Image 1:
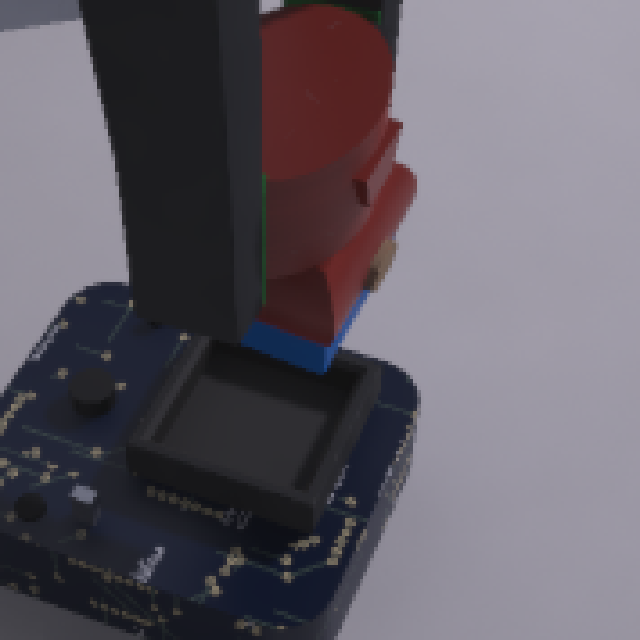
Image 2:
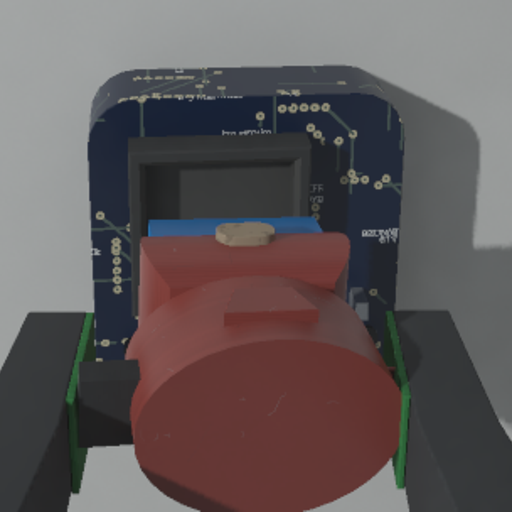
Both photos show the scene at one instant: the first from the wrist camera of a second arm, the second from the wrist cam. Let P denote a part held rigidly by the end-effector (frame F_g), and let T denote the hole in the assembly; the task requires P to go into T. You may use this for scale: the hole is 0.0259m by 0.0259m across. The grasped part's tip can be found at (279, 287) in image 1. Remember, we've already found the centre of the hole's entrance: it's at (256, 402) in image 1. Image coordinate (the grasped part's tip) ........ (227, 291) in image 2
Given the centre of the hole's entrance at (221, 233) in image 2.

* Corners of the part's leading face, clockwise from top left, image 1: (242, 208), (386, 260), (320, 374), (170, 316)
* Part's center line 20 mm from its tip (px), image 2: (248, 355)
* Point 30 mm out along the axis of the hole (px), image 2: (235, 320)
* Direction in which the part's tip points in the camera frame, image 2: [-0.22, -0.29, 0.93]
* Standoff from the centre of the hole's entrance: 27 mm
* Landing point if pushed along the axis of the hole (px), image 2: (215, 216)
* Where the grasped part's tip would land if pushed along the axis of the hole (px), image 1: (278, 404)
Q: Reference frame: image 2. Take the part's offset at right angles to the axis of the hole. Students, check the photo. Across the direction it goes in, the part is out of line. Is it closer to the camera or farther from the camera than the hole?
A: Closer
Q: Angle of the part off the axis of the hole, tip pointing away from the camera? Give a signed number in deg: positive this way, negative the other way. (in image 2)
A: +2
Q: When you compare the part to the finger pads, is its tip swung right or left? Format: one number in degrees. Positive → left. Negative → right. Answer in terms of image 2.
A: +9
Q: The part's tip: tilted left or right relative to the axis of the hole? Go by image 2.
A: Left
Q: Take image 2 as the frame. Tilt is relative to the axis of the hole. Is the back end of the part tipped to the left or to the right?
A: right
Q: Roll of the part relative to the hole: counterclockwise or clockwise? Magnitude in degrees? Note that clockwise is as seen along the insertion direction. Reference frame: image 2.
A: 3 degrees clockwise
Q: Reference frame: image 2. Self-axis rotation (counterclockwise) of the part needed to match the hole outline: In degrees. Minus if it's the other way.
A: +3
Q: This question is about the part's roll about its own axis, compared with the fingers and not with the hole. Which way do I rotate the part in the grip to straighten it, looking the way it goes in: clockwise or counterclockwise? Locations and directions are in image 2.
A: counterclockwise
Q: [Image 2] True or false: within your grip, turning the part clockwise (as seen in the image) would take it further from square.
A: True
